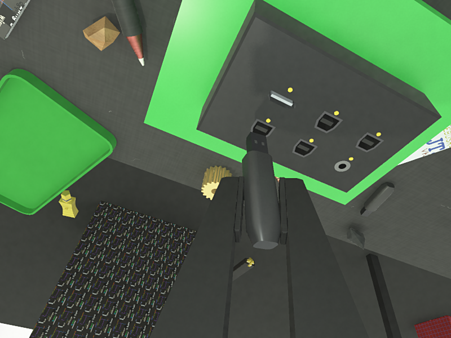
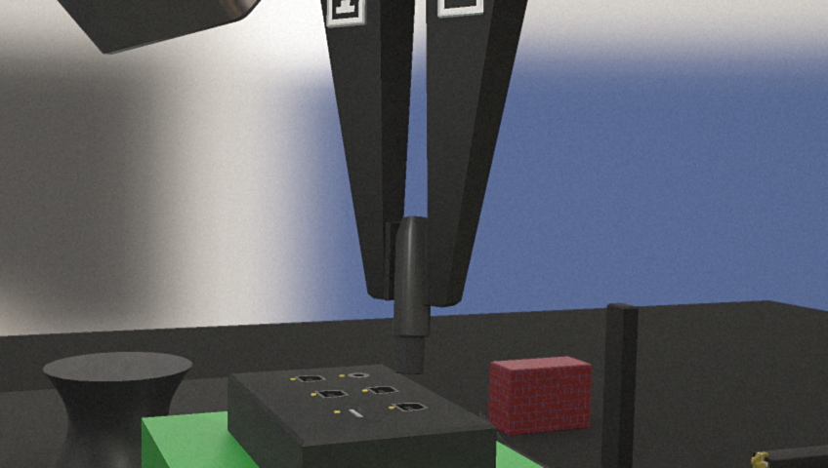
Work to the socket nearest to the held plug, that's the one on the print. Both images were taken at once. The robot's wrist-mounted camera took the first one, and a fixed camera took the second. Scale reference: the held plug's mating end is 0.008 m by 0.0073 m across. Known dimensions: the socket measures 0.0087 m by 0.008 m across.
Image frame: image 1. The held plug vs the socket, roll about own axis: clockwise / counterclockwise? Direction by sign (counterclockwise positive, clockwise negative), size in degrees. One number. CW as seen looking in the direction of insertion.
2
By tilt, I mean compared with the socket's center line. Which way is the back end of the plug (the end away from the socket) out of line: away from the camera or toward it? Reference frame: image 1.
Away from the camera
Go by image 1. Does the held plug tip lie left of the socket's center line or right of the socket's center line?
Left
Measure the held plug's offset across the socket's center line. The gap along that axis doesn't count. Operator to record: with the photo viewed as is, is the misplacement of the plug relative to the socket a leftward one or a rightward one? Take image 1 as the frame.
Leftward
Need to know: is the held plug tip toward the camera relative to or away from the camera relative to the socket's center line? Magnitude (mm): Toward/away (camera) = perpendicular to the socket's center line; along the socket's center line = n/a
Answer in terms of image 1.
Toward, 4 mm
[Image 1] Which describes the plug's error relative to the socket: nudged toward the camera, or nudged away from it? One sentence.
It's nudged toward the camera.
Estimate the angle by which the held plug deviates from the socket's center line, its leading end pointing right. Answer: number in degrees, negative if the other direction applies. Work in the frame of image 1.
-6
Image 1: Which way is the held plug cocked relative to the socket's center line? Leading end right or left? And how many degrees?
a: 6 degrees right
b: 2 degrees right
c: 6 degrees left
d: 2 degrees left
c
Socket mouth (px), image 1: (261, 129)
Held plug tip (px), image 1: (254, 138)
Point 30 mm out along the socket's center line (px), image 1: (260, 172)
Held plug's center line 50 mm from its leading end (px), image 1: (265, 240)
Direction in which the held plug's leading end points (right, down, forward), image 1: [-0.03, -0.80, 0.61]
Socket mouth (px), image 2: (410, 406)
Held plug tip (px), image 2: (410, 373)
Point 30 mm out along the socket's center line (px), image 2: (412, 318)
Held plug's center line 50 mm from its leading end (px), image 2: (414, 223)
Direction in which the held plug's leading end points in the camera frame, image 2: [-0.03, 0.99, -0.11]
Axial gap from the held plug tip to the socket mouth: 12 mm
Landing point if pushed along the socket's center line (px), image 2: (409, 410)
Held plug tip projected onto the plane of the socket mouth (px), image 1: (255, 122)
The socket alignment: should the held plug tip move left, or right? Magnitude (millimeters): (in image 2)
0 mm
